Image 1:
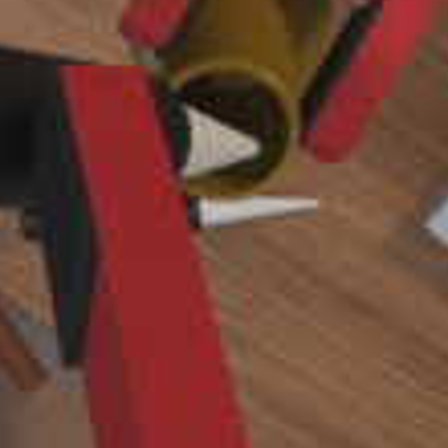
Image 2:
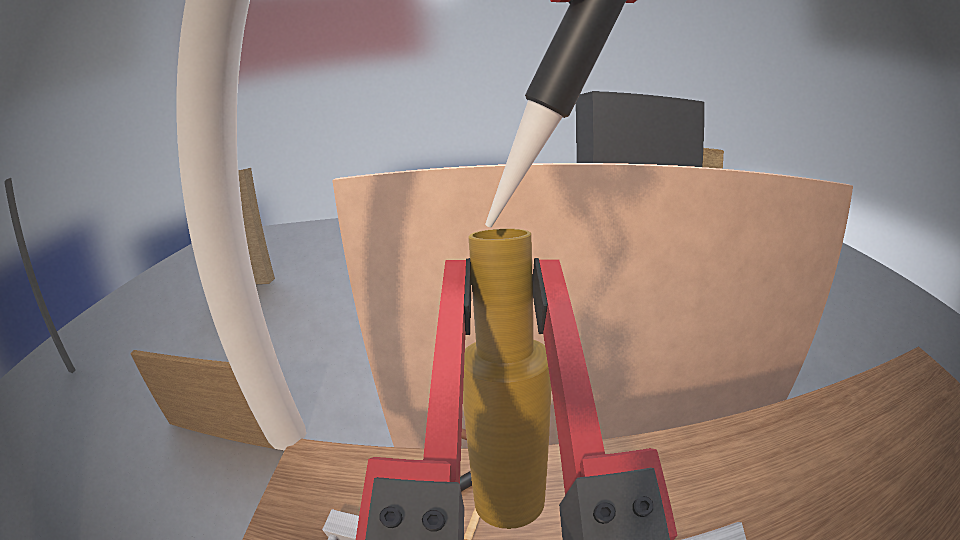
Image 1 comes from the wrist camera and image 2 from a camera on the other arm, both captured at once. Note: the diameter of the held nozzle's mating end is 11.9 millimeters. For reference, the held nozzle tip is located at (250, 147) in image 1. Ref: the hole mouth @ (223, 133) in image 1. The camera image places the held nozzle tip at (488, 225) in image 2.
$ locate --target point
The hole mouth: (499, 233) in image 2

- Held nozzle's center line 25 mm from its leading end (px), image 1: (187, 142)
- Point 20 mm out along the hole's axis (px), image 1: (219, 191)
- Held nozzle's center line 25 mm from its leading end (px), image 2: (521, 158)
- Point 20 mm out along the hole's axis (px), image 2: (496, 174)
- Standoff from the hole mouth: 3.2 mm
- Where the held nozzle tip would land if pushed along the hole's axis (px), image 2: (489, 235)
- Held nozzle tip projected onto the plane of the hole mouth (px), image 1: (250, 139)
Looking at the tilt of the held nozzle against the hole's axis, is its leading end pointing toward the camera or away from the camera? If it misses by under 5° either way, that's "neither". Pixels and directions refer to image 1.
Away
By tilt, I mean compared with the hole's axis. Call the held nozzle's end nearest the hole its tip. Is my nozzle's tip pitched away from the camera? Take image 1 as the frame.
Yes.
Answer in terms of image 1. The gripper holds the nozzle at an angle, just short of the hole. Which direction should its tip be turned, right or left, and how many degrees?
Left, 19 degrees
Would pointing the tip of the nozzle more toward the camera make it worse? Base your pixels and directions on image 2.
No
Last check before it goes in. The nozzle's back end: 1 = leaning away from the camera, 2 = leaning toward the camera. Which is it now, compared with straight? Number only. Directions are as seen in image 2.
2
